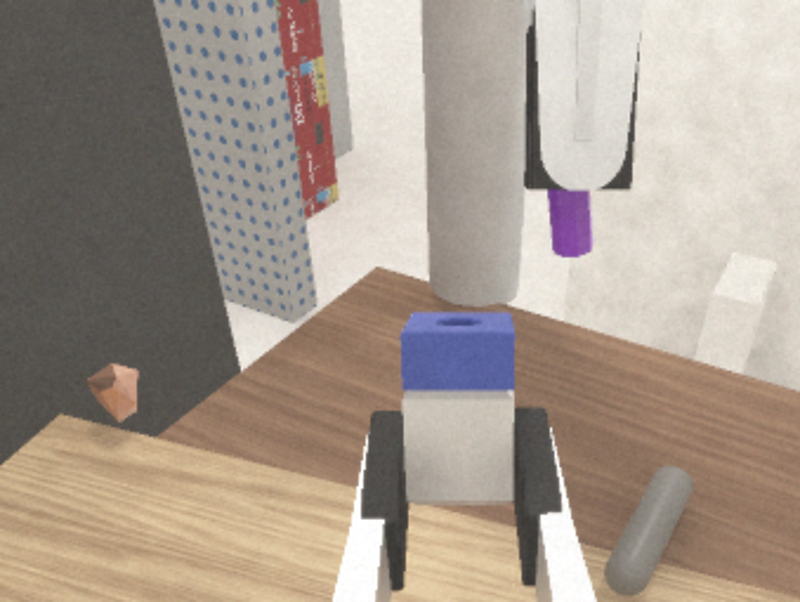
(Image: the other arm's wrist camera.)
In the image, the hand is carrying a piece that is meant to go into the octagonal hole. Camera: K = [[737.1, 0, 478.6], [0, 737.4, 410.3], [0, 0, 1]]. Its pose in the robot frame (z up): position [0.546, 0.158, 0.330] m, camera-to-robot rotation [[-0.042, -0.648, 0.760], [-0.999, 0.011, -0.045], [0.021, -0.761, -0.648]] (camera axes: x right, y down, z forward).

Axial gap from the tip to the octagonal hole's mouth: 12.0 mm
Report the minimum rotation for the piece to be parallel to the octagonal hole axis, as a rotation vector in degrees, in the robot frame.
[9, 19, -4]
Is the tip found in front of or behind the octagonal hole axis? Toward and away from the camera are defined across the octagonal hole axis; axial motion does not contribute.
Behind
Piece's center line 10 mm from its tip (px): [569, 201]
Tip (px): [573, 248]
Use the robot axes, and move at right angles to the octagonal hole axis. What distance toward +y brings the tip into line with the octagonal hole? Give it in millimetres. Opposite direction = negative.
23.5
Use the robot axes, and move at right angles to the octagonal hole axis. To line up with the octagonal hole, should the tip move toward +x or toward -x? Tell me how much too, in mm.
Unclear from this view: probably between 24.0 mm -x and 12.0 mm -x. I'd look again from closer, or from another side.
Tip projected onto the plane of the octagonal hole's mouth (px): [571, 307]
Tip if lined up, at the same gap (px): [459, 256]
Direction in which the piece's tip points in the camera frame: [0.14, 0.79, 0.59]
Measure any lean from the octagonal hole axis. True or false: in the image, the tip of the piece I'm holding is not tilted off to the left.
True
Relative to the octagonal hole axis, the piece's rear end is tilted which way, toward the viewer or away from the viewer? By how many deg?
20 degrees toward
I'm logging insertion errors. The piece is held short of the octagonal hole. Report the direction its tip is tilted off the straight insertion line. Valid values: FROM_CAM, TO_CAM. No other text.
FROM_CAM
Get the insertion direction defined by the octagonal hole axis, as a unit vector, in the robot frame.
[-0.39, 0.00, -0.92]
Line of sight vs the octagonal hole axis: 80 degrees
